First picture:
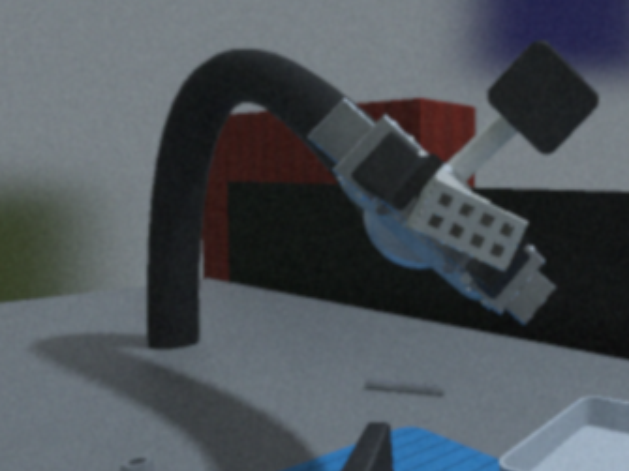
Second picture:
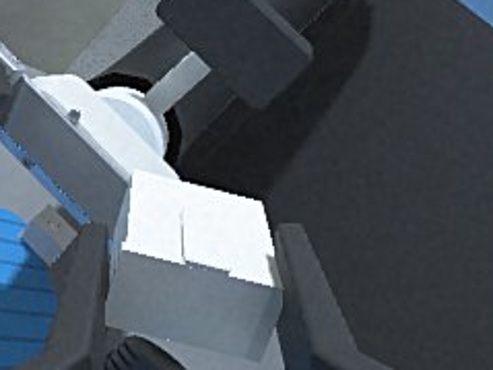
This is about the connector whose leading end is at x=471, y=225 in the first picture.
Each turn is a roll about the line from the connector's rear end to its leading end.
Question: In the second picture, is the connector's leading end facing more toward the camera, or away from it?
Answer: Away

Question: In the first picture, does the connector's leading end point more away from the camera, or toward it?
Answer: Toward

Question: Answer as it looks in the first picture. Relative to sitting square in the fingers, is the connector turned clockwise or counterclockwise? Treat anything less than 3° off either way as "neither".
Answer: Counterclockwise

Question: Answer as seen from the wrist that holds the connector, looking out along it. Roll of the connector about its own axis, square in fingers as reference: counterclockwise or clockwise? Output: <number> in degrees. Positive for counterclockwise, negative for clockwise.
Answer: -16
